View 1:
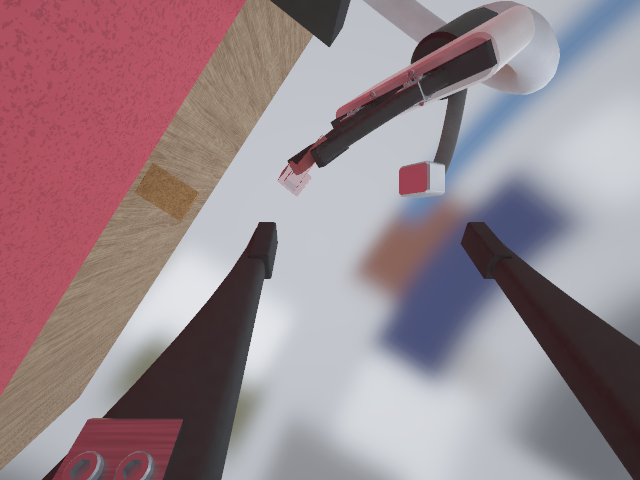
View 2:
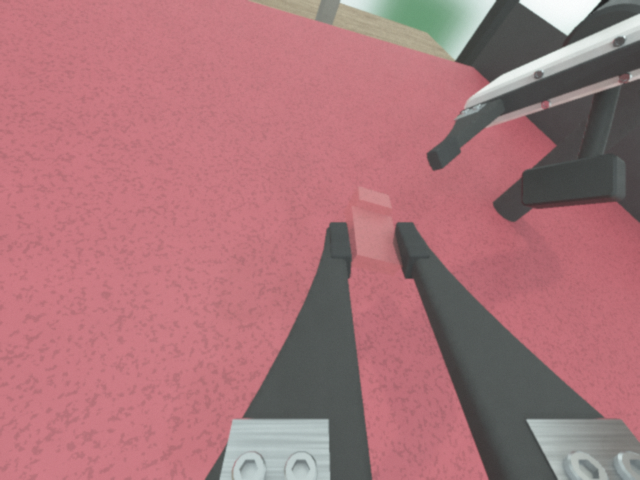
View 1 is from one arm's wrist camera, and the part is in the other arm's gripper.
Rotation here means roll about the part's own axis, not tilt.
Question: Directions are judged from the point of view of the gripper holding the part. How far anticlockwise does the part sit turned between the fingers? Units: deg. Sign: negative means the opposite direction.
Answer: -20
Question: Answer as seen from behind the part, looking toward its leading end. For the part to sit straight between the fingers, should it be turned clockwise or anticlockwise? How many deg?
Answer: 20 deg anticlockwise
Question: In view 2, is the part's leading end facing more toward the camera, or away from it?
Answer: away
